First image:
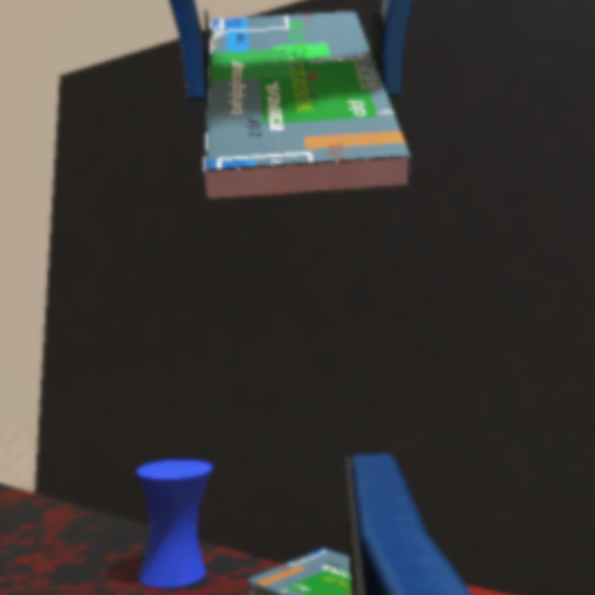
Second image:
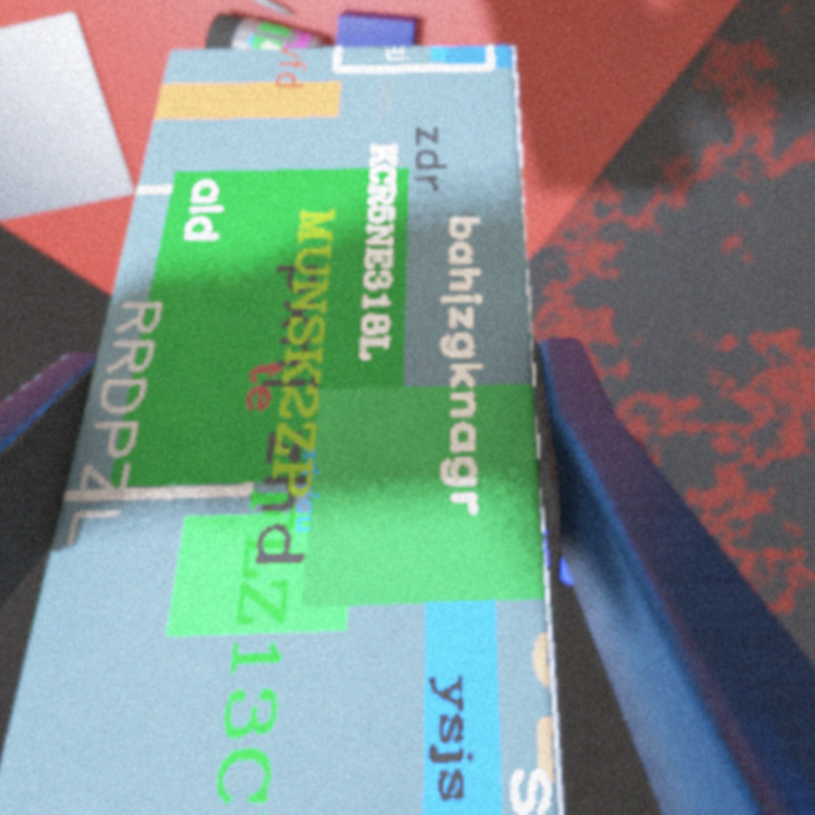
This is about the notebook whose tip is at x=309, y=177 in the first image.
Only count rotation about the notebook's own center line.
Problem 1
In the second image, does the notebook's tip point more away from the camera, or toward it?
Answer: Away
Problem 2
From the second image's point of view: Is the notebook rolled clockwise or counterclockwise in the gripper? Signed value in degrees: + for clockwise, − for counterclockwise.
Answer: 3
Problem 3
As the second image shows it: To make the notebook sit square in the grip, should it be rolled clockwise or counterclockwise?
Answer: Counterclockwise
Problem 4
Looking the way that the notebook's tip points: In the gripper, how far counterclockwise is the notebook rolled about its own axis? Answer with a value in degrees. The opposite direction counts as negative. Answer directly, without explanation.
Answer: -3
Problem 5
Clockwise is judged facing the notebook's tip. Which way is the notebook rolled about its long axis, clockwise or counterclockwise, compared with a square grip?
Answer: Counterclockwise
